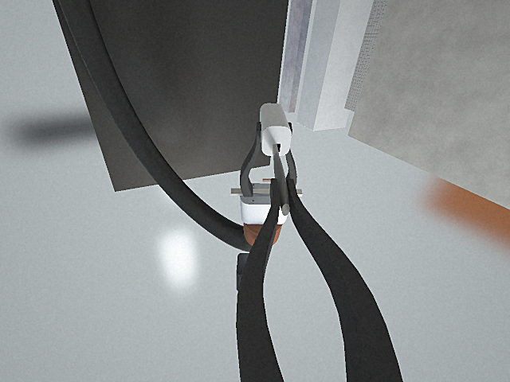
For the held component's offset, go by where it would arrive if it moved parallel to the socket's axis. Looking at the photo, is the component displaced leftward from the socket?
Yes
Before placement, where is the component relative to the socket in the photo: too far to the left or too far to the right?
It's too far to the left.
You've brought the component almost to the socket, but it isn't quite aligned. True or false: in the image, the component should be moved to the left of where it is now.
False
